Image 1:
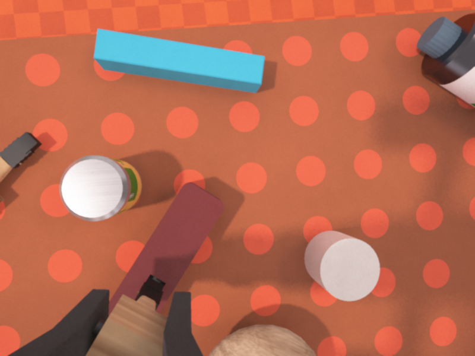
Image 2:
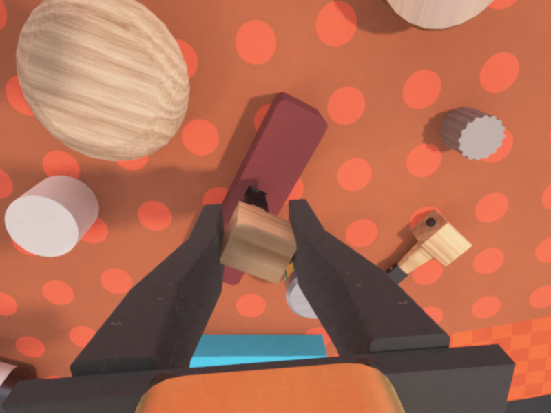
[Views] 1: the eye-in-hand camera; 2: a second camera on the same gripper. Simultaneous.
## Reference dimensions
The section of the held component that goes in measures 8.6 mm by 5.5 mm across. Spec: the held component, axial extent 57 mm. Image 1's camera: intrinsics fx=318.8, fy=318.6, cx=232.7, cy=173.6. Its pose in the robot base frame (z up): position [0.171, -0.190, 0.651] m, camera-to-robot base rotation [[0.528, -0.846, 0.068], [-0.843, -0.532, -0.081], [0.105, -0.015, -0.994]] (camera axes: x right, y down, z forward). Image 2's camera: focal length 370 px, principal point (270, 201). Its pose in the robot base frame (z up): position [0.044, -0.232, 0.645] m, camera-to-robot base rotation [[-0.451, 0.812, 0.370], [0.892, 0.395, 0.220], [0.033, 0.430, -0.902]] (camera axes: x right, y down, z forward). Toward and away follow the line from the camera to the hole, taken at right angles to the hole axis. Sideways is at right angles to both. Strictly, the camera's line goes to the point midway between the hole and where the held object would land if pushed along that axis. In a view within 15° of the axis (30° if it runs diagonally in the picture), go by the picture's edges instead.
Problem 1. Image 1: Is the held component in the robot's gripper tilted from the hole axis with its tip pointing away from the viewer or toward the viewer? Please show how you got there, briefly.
If it were straight, the held component would be seen about 20° from end-on
It's seen about 25° from end-on
Its rear end leans 25 - 20 = 5° away from the viewer, so its tip points toward the viewer
Final answer: toward
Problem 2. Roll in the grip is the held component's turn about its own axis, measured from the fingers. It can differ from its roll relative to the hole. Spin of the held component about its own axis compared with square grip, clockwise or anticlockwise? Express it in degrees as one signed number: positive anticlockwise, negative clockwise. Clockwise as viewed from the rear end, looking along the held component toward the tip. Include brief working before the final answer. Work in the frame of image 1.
Across its tip, its midline runs from (147, 281) to (161, 289)
Square in the fingers, that would run from (146, 285) to (162, 285)
So it's rolled about 27° clockwise
Final answer: -27
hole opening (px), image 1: (154, 284)
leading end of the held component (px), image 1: (154, 285)
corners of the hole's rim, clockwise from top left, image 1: (150, 274), (166, 283), (159, 293), (143, 284)
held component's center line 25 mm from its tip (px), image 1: (144, 309)
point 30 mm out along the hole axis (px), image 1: (145, 306)
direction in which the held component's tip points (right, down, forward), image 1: [-0.07, -0.07, 1.00]
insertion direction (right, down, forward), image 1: [-0.11, 0.01, 0.99]
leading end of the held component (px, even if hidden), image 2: (255, 197)
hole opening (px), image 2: (255, 194)
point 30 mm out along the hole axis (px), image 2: (254, 224)
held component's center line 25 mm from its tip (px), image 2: (256, 217)
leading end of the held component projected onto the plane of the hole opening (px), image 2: (255, 194)
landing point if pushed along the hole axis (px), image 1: (154, 283)
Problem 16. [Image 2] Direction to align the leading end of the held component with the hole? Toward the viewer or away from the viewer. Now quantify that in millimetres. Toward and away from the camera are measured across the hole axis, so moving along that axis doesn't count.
toward, 0.1 mm
